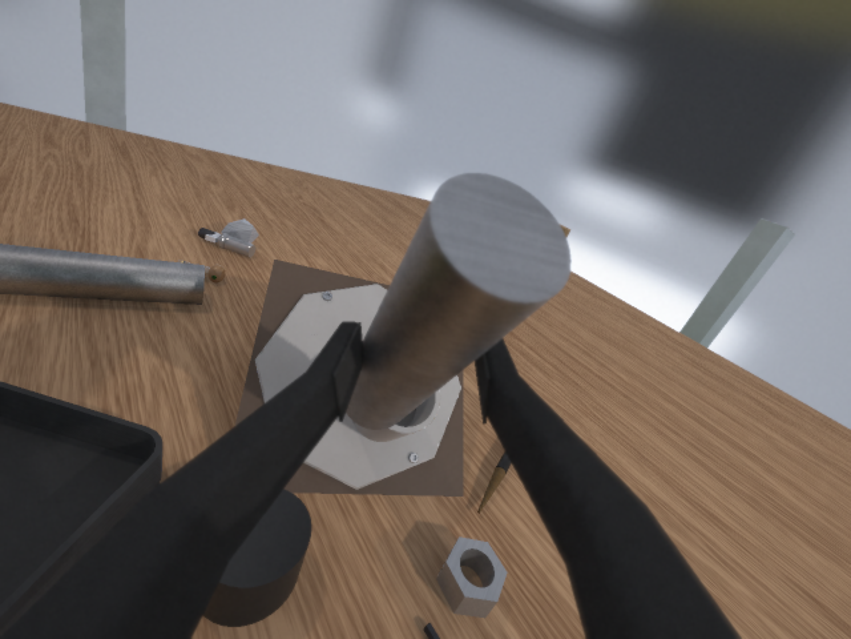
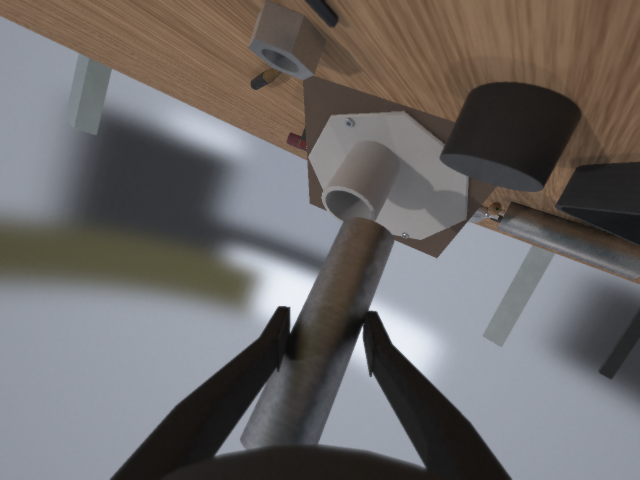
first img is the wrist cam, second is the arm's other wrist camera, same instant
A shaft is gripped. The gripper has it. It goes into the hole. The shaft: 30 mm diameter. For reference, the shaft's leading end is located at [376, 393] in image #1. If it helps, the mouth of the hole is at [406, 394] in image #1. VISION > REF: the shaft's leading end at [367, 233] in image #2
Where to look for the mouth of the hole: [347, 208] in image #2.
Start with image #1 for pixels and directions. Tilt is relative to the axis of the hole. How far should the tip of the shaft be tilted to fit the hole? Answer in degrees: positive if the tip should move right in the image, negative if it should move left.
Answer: -2.8°
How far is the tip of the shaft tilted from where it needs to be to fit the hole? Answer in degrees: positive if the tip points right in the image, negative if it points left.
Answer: +2.8°
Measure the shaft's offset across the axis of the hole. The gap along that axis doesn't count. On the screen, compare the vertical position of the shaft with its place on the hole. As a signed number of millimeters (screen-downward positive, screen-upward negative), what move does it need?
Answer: -4.1 mm
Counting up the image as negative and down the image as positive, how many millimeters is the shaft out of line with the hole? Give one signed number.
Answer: +4.1 mm
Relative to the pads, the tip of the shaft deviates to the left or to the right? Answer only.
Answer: left
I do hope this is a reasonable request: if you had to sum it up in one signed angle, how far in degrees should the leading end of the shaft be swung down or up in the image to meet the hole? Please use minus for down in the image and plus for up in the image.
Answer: +4.2°
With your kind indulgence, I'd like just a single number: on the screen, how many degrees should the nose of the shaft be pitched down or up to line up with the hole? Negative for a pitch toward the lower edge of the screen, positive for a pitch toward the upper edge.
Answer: +4.2°
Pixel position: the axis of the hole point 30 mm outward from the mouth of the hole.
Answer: [430, 379]
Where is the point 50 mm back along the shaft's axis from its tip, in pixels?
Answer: [412, 349]
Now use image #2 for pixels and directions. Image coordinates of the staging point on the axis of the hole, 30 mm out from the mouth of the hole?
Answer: [325, 248]
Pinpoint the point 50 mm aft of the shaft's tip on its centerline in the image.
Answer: [331, 318]
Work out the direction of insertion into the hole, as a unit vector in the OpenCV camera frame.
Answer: [0.45, -0.78, 0.44]
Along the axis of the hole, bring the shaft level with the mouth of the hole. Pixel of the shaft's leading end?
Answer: [376, 216]
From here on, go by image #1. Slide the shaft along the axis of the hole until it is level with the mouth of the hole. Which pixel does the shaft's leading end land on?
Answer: [369, 399]
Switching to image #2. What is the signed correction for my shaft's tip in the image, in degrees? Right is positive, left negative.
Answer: 3.6°
